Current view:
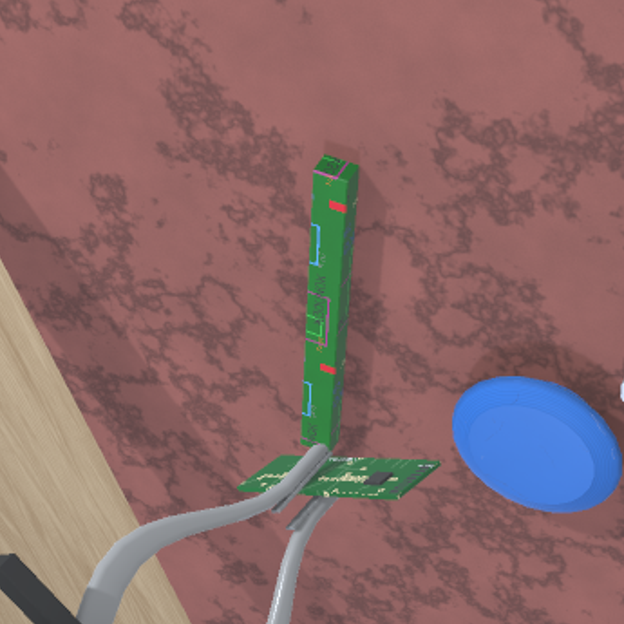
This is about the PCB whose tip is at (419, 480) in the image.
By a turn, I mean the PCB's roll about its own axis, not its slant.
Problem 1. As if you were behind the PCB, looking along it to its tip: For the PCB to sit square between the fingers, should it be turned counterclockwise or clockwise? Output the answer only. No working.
clockwise

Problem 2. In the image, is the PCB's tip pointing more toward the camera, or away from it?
toward

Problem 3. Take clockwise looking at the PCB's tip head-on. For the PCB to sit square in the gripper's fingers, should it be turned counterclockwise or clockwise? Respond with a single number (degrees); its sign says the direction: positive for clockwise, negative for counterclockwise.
-13.5
